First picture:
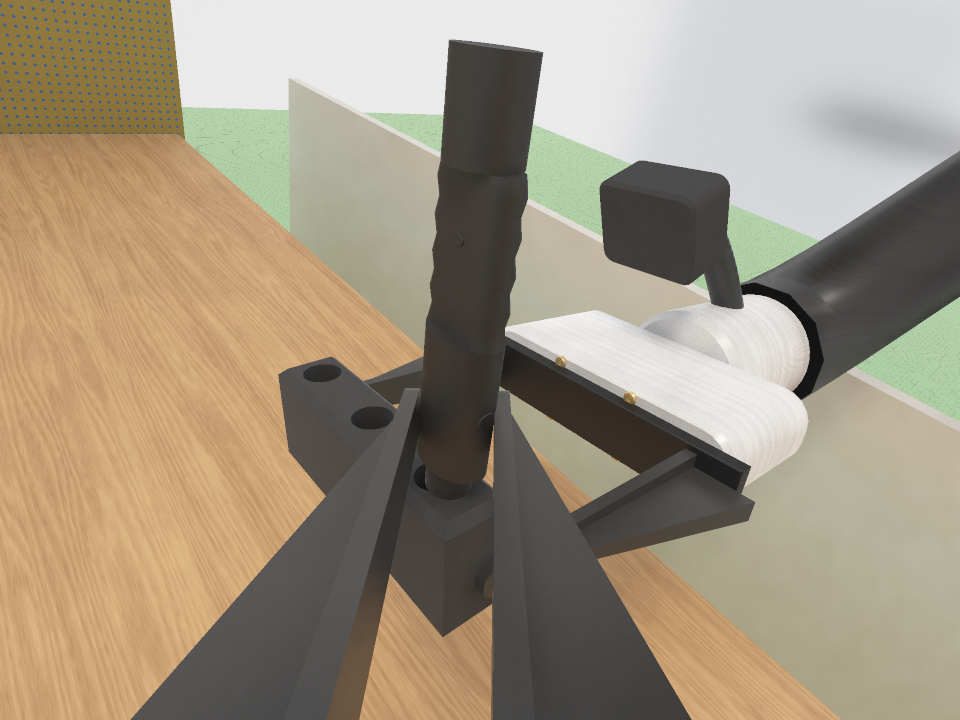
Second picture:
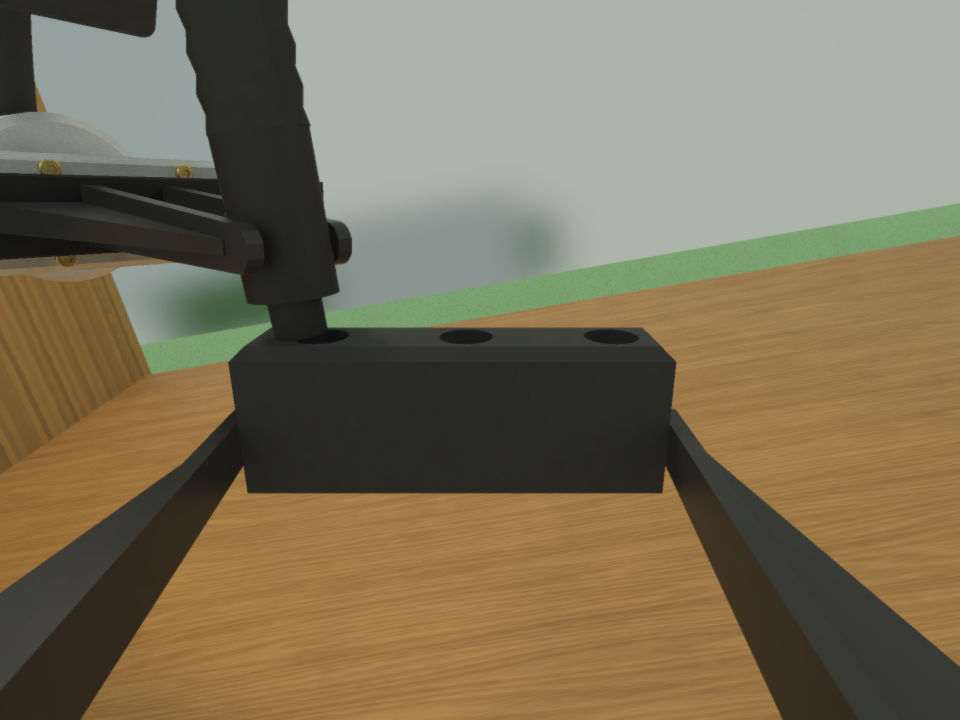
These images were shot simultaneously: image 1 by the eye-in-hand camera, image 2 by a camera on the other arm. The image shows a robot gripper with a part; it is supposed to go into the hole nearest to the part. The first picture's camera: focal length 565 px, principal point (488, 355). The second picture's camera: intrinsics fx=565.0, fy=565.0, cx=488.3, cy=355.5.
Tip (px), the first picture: (448, 483)
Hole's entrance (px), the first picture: (438, 476)
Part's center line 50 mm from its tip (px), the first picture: (470, 283)
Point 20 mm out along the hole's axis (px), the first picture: (438, 403)
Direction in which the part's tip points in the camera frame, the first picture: [-0.12, 0.85, 0.51]
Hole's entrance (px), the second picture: (321, 336)
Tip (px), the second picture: (301, 333)
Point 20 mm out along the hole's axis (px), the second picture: (312, 240)
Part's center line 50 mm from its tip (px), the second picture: (246, 73)
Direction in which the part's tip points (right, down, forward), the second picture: [0.10, 0.95, 0.31]
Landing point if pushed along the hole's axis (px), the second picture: (301, 336)
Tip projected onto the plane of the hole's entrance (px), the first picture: (448, 485)

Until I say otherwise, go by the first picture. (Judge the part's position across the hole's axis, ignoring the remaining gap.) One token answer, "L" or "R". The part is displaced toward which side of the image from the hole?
R

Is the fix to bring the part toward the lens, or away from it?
Away from the lens, 3.3 mm.

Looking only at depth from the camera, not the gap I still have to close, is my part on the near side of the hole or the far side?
It's on the near side.

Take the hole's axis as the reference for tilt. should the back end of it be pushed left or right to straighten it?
left

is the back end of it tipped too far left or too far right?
right

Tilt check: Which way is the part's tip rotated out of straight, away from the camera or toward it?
The tip is rotated 4° away from the camera.

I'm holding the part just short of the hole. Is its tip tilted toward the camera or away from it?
Away from the camera.
